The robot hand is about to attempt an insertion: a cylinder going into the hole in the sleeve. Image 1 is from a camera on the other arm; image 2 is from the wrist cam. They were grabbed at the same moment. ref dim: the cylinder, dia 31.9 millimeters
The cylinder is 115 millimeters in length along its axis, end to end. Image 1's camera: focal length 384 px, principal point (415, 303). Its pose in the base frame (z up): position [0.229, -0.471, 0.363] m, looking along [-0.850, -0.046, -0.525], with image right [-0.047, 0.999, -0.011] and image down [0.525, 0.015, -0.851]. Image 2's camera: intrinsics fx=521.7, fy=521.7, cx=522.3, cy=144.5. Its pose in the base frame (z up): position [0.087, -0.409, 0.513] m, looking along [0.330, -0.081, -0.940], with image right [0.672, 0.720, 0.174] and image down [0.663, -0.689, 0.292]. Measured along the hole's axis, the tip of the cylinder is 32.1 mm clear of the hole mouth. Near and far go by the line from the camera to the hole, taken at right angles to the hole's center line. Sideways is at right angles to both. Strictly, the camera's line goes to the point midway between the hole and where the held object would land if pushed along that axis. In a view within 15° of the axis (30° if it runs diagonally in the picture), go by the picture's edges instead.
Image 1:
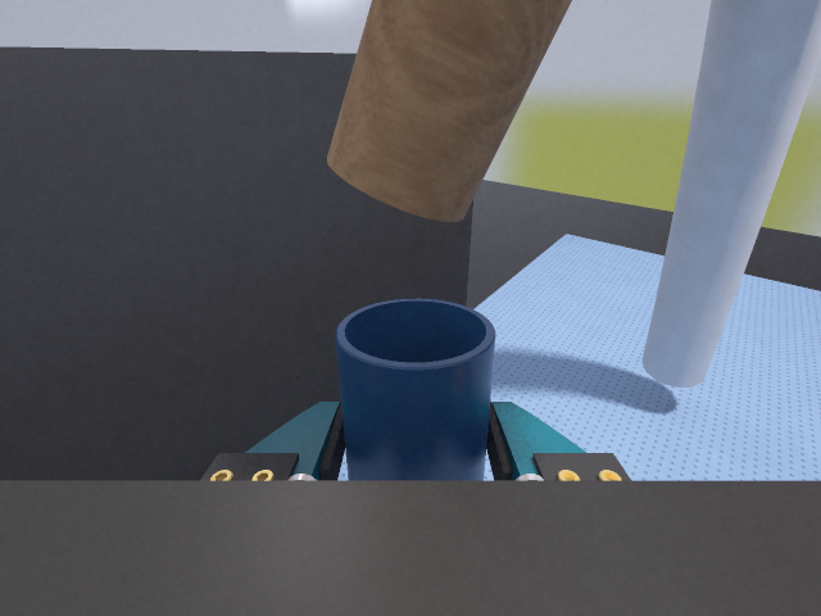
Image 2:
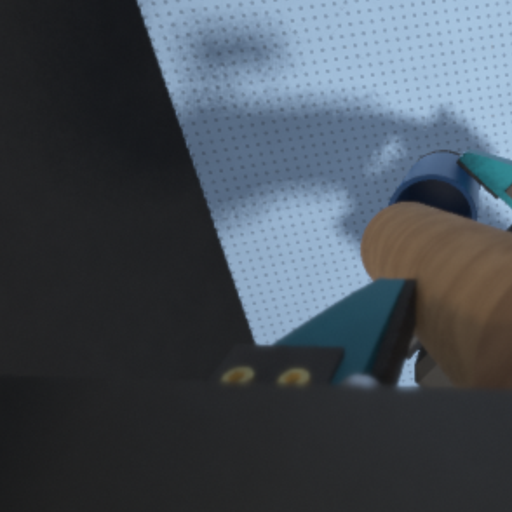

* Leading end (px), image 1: (398, 185)
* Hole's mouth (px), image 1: (415, 326)
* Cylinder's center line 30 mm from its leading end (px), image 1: (458, 31)
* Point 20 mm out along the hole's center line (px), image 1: (415, 244)
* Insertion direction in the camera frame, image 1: [0.00, 0.93, 0.37]
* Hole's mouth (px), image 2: (431, 218)
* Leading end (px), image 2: (406, 246)
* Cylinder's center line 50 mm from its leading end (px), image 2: (447, 274)
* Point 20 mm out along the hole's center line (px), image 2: (425, 234)
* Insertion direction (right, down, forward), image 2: [-0.06, -0.17, 0.98]
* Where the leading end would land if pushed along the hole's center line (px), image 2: (418, 218)
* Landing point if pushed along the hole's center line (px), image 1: (401, 319)
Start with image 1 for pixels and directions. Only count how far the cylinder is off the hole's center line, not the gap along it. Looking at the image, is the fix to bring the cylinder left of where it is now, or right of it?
The fix is to bring it right.
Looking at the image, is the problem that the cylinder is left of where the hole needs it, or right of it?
It's left of it.
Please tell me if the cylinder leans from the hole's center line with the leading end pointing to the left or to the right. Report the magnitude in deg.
Left, 23°
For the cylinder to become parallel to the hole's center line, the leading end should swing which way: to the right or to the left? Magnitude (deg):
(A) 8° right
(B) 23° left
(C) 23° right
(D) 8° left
C
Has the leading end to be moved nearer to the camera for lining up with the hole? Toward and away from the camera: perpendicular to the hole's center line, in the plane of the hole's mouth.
Yes
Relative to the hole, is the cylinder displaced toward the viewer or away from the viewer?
Away from the viewer
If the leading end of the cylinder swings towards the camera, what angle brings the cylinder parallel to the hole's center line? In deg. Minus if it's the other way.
+10
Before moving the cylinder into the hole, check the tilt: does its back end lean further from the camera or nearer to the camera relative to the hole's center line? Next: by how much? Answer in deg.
Nearer, 10°
